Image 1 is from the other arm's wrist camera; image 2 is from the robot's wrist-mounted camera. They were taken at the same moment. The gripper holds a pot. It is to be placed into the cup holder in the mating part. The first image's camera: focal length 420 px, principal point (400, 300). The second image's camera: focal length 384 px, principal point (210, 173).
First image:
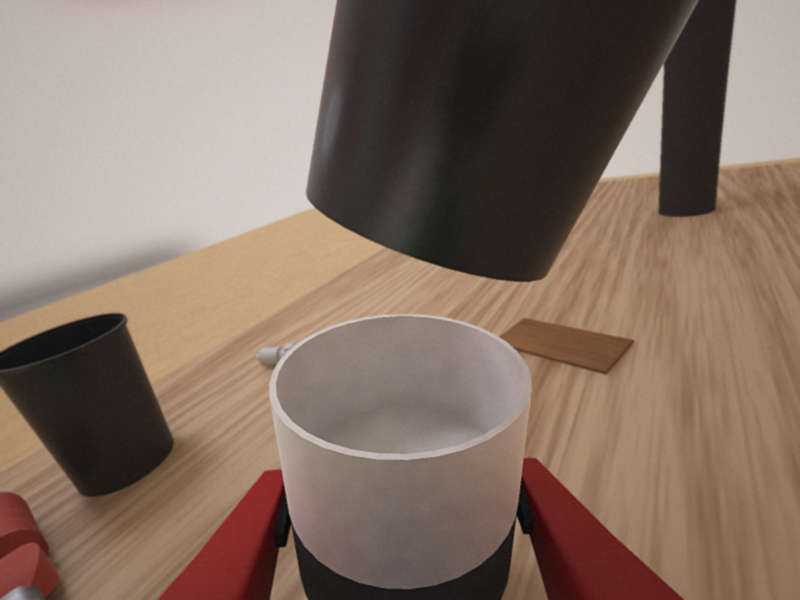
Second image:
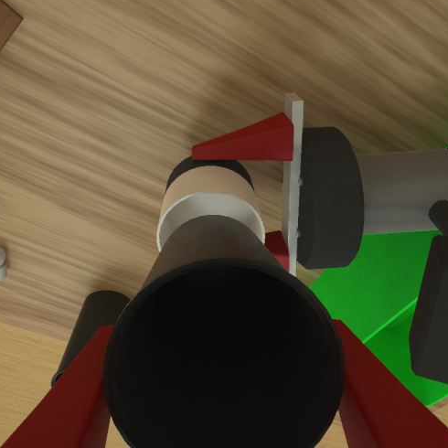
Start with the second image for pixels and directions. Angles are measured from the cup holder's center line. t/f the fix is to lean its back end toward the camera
false

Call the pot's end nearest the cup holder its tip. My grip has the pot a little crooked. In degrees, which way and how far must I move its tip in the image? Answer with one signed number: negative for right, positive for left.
-1.5°

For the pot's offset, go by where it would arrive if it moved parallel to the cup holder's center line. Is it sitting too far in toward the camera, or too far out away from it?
Too far in toward the camera

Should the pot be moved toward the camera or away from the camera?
away from the camera

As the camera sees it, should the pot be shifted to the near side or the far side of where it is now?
the far side
